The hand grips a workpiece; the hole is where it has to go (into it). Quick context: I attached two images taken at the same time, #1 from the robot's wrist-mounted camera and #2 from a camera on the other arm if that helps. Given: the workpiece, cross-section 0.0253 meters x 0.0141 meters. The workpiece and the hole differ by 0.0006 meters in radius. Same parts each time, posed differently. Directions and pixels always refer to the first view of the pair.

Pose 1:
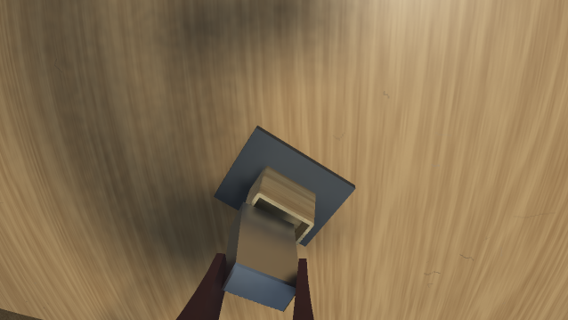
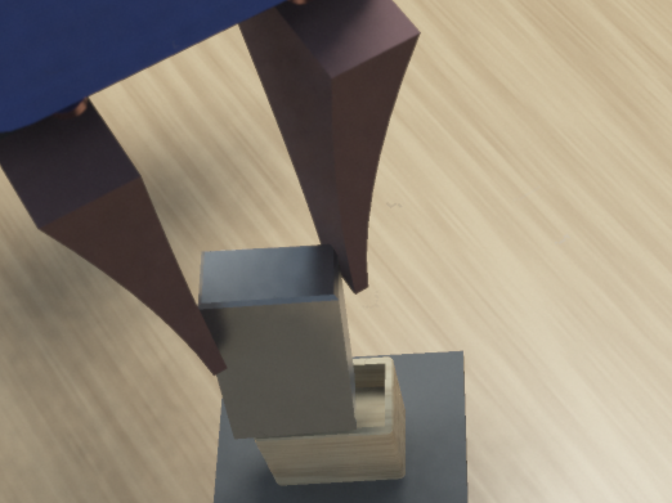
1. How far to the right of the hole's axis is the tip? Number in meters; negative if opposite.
-0.006

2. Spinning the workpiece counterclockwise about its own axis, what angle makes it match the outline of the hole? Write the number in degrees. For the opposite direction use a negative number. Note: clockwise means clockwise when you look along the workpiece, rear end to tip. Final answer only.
-3.6

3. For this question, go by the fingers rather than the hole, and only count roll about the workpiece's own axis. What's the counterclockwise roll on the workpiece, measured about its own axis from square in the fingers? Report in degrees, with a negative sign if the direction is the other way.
-27.7

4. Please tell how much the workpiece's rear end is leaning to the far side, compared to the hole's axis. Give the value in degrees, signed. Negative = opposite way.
-7.0

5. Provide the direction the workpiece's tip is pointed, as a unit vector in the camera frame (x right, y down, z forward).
[-0.17, -0.44, 0.88]

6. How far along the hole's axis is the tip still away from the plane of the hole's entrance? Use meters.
0.002 m

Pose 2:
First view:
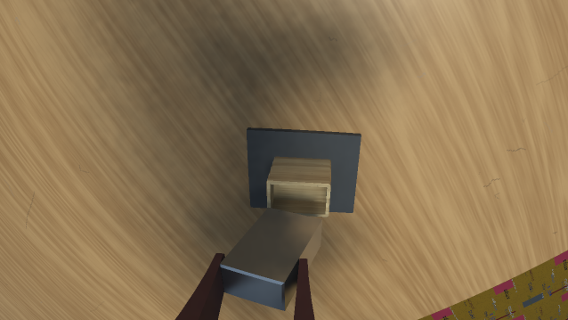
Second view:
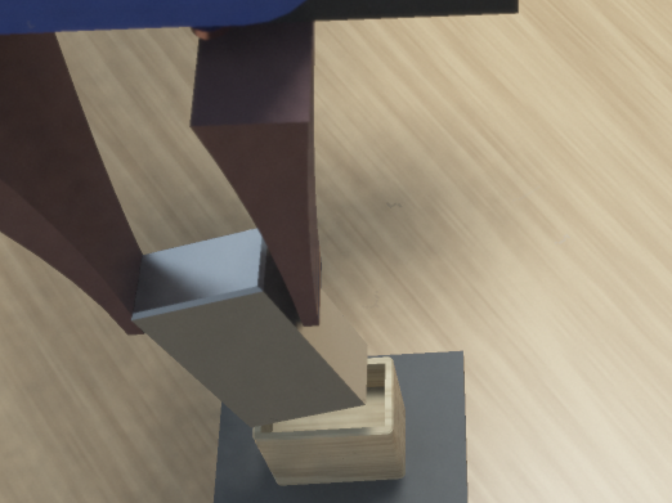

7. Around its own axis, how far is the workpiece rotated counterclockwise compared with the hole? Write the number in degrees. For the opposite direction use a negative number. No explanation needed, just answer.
0.0

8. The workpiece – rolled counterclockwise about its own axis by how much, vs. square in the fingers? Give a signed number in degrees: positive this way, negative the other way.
-0.5

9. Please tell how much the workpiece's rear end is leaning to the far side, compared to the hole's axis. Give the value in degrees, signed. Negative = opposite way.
-1.3

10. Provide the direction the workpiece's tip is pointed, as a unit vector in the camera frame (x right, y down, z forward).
[0.25, -0.43, 0.87]

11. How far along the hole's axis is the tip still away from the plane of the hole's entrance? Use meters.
0.014 m

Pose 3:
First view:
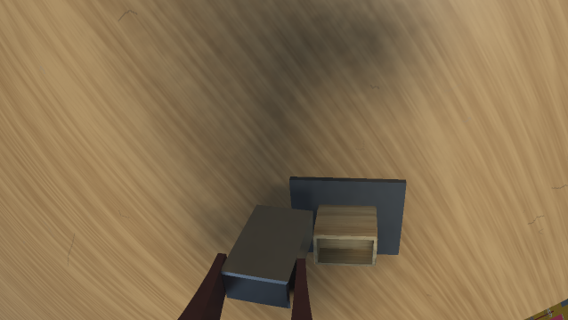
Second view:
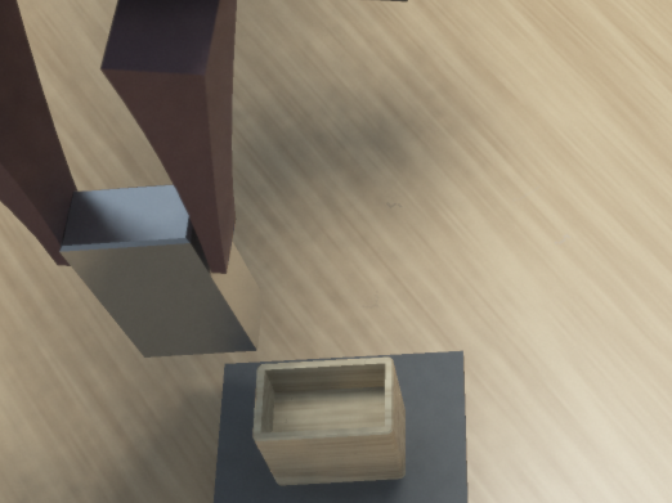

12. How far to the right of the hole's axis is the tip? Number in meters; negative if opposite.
-0.029

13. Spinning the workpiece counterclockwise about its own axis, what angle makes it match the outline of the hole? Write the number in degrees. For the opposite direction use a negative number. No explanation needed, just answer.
2.2

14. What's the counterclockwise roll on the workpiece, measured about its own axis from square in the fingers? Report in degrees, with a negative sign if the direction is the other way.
2.1

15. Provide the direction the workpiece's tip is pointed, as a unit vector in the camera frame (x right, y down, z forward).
[0.13, -0.51, 0.85]

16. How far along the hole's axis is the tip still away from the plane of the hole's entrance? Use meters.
0.001 m

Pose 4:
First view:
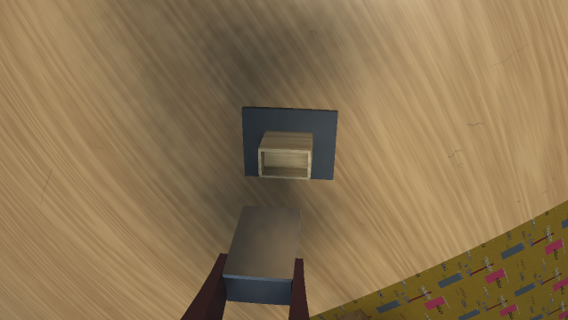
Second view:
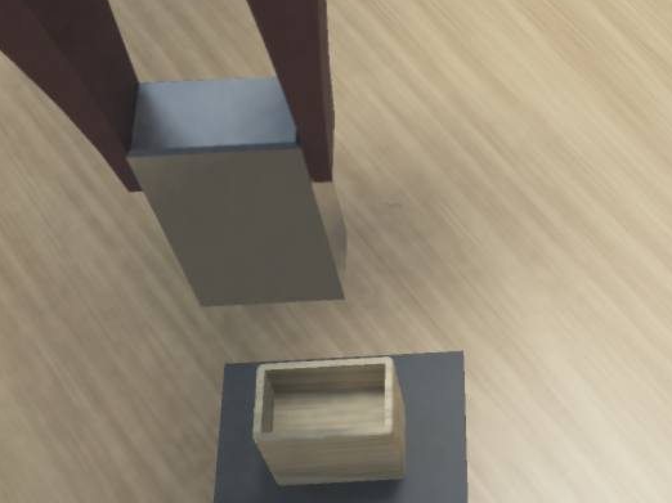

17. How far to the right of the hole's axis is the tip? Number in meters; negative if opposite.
0.000

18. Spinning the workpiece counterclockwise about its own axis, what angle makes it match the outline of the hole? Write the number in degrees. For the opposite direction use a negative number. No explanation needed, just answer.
0.0

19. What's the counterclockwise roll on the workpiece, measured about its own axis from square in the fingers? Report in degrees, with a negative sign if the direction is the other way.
0.0

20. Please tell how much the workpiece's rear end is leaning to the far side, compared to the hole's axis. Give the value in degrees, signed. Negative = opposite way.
0.0

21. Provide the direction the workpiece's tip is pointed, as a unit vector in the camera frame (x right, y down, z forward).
[-0.03, -0.52, 0.85]

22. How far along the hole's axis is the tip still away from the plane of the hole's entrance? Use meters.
0.051 m
